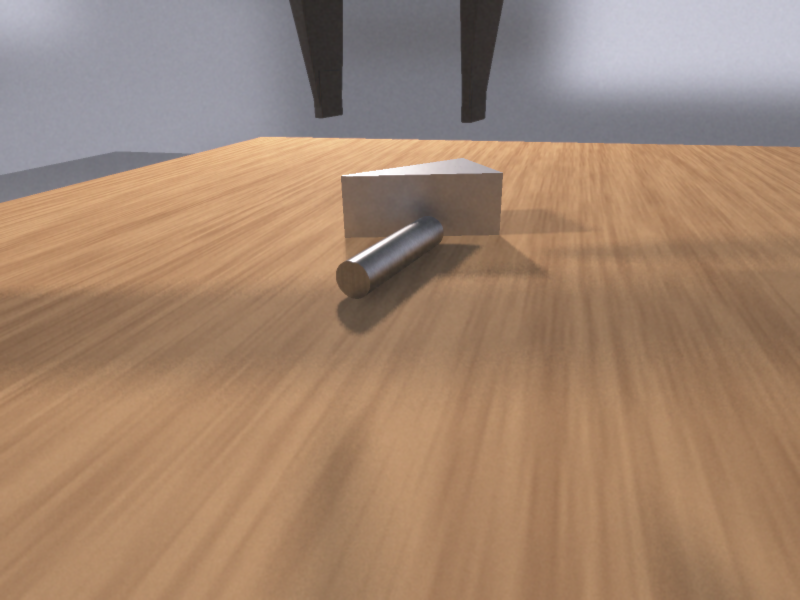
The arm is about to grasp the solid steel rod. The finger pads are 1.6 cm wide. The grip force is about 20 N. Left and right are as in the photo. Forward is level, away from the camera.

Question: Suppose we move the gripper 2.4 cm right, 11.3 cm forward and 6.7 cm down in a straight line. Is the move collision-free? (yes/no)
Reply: no
